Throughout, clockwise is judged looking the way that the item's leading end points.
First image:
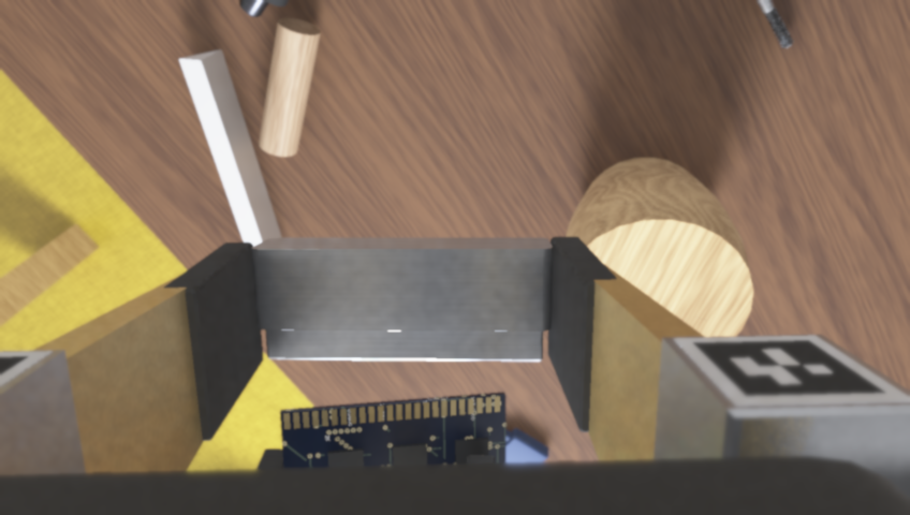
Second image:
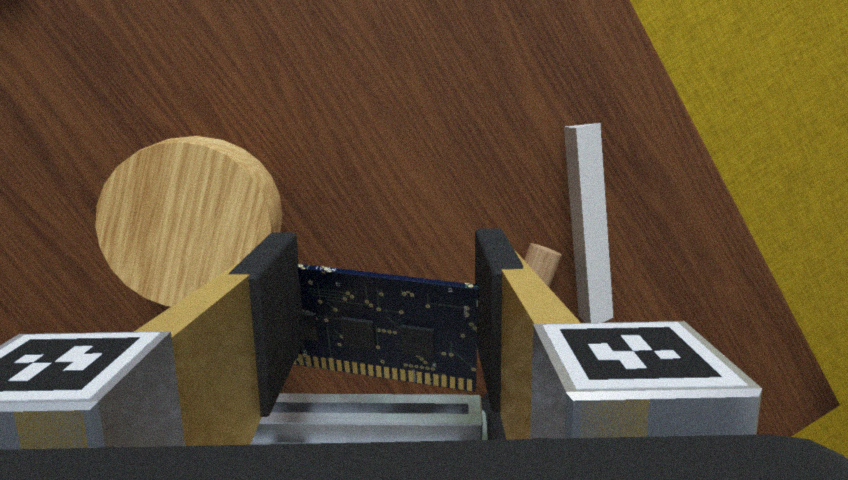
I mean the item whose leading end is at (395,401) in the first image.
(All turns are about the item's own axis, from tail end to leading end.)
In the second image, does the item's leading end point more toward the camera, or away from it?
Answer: away
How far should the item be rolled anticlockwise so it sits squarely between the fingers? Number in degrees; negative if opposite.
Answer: 14
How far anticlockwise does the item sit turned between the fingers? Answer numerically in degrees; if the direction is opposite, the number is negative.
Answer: -14
